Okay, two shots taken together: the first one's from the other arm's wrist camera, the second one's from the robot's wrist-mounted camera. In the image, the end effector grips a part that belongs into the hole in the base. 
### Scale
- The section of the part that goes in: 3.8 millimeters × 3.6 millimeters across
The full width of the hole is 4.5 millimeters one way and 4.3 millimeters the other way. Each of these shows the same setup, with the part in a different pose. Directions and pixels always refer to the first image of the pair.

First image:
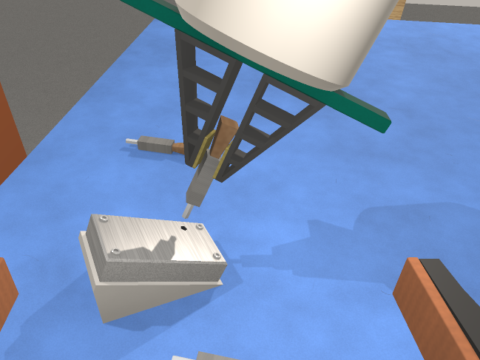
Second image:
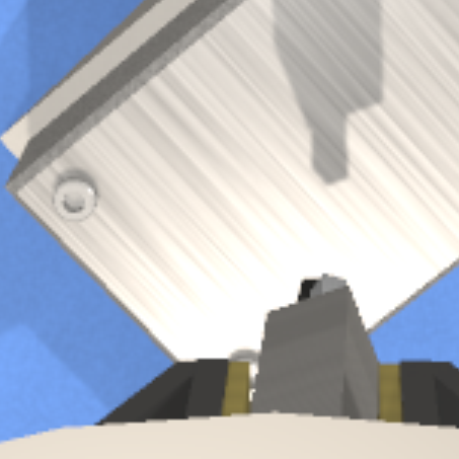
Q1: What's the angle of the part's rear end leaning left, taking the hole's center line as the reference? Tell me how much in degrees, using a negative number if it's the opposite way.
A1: -1

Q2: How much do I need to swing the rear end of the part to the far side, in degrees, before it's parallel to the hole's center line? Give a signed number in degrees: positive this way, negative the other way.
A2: 2
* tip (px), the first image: [184, 216]
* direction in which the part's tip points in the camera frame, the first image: [-0.40, 0.73, 0.55]
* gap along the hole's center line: 10.5 mm

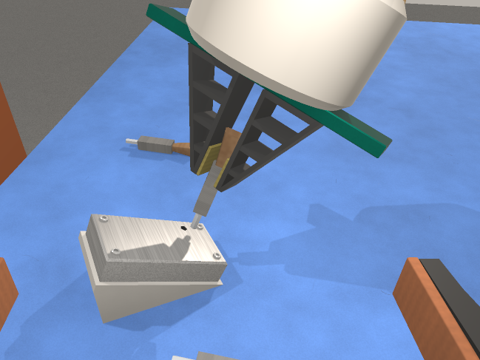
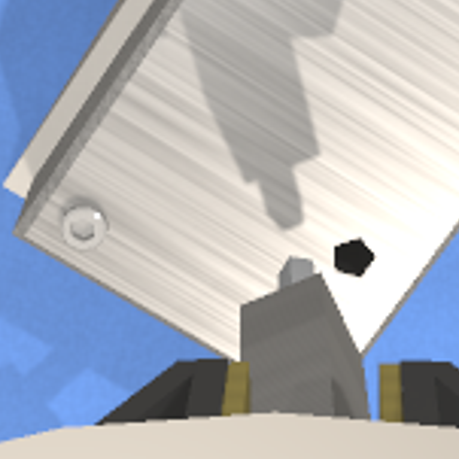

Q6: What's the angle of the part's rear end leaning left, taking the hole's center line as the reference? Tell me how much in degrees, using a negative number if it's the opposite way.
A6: 1

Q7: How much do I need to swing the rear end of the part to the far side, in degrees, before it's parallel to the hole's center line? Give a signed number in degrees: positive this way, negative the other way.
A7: -1
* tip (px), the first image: [193, 227]
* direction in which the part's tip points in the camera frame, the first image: [-0.36, 0.78, 0.51]
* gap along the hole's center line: 5.0 mm

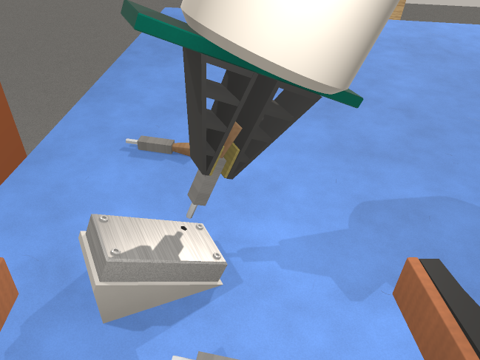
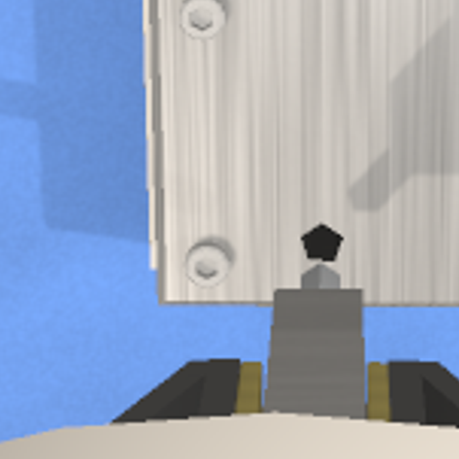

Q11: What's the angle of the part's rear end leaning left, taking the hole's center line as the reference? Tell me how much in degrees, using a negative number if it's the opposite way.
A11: 0

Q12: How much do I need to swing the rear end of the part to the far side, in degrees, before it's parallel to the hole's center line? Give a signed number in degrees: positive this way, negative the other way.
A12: 0
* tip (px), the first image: [188, 216]
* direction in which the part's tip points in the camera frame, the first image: [-0.38, 0.76, 0.53]
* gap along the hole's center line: 8.5 mm

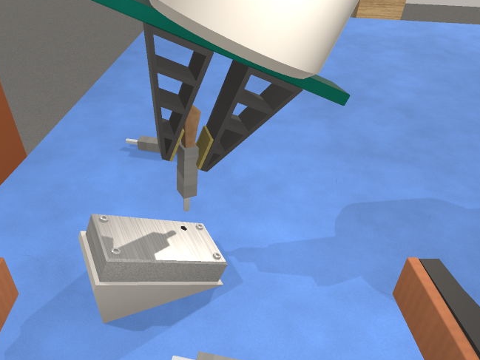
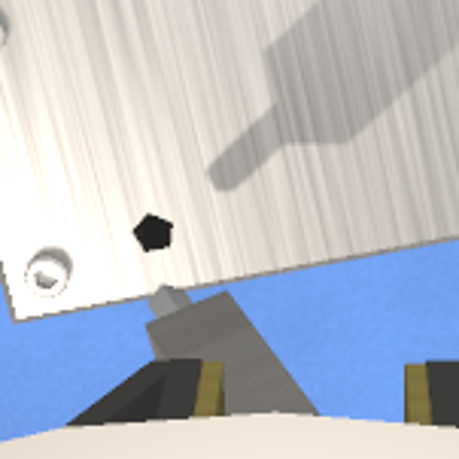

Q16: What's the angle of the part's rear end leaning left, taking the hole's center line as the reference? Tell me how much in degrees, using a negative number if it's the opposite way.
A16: 18

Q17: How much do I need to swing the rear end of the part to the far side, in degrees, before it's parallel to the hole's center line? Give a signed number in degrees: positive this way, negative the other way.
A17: 10
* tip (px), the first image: [186, 209]
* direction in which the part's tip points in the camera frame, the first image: [-0.05, 0.75, 0.66]
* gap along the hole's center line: 11.7 mm
